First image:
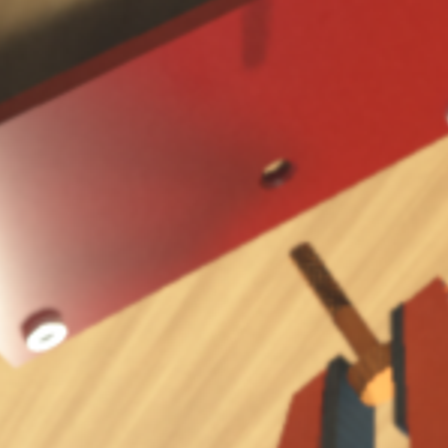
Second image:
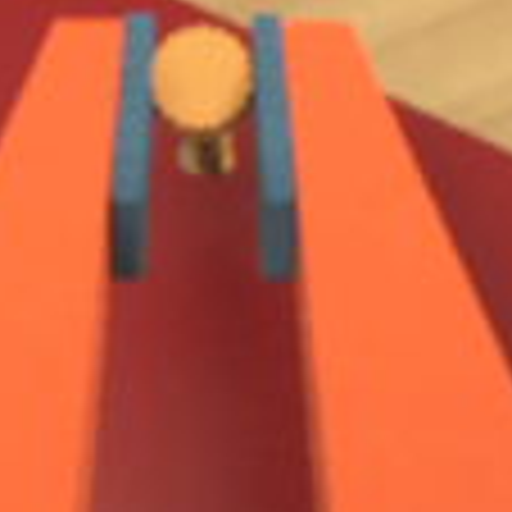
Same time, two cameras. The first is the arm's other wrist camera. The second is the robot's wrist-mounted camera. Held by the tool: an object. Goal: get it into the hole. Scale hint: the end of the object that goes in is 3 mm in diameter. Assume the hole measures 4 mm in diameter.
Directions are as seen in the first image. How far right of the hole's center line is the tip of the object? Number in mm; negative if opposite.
-2.7
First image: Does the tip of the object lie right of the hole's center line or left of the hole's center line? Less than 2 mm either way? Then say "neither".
left
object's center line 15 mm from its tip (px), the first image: (369, 351)
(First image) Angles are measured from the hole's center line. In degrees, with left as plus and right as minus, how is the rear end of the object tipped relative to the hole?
-2°
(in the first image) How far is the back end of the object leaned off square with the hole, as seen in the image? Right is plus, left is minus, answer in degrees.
2°
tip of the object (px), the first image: (299, 250)
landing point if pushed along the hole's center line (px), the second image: (213, 211)
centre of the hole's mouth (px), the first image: (278, 174)
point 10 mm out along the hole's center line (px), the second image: (200, 103)
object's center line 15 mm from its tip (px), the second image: (204, 97)
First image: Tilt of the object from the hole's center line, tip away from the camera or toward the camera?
away
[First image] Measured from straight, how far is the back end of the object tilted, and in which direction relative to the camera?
4°, toward the camera
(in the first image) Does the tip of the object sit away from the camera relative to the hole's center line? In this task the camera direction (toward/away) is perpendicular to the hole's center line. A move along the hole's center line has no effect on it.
no
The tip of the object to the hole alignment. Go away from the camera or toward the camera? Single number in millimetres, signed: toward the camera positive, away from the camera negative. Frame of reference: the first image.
-4.7
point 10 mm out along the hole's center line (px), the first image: (319, 238)
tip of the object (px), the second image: (214, 159)
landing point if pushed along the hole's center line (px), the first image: (247, 168)
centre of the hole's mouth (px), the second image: (200, 148)
